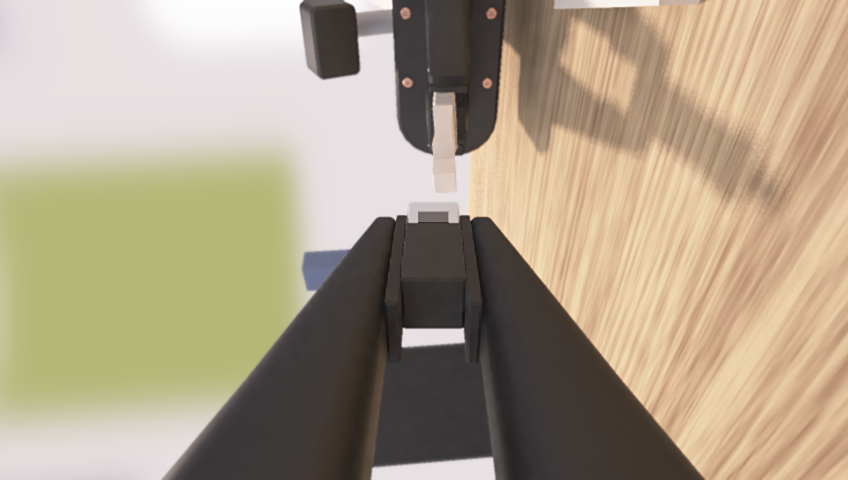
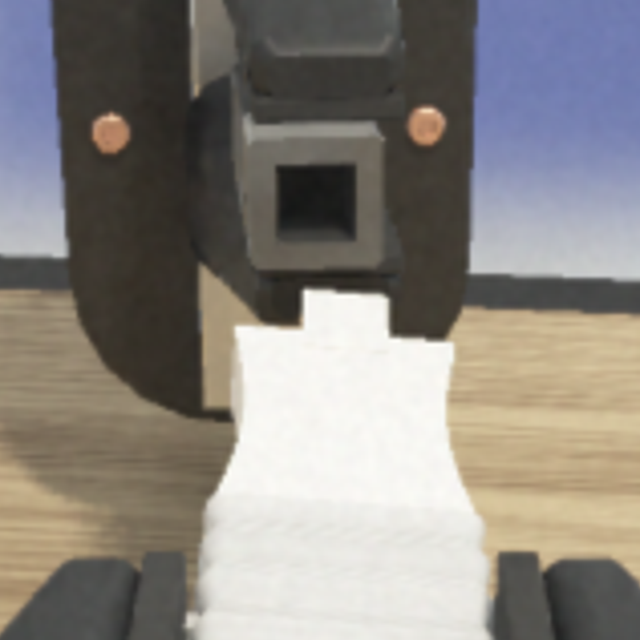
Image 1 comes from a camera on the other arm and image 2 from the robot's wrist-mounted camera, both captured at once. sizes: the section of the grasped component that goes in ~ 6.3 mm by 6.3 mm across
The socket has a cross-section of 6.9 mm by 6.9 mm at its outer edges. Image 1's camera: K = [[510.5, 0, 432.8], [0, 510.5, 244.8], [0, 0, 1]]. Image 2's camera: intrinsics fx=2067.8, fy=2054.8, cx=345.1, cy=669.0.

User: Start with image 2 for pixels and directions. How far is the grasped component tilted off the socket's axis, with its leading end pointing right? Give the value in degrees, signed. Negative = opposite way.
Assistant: +5.4
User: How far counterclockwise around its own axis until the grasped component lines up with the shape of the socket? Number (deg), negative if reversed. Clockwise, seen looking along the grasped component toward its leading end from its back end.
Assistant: +5.0
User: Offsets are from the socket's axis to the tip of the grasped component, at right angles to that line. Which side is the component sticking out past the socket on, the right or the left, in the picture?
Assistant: left
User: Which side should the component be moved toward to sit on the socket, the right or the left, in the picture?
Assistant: right
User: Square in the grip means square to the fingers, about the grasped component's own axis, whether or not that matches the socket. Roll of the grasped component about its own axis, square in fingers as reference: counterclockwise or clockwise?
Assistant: clockwise
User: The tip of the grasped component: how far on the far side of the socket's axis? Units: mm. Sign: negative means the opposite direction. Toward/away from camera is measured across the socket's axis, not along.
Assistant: +3.0
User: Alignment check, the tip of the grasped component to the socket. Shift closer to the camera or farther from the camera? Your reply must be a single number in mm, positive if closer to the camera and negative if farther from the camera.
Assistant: +3.0
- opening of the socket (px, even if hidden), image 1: [433, 224]
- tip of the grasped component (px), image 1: [444, 183]
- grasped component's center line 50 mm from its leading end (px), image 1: [445, 117]
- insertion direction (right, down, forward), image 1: [0.00, 0.50, -0.87]
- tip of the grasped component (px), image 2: [341, 330]
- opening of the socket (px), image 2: [316, 204]
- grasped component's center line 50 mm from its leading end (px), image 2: [342, 637]
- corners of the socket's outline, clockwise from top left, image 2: [276, 165], [355, 163], [355, 241], [277, 243]
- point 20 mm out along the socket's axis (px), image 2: [337, 272]
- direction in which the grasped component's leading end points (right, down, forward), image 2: [0.00, -0.49, 0.87]
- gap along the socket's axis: 25.1 mm
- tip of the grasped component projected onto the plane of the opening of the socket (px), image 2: [315, 239]
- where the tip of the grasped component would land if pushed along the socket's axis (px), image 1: [446, 224]
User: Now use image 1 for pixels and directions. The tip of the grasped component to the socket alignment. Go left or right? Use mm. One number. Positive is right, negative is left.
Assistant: -3.2
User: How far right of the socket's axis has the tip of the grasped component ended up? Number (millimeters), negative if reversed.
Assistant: +3.2
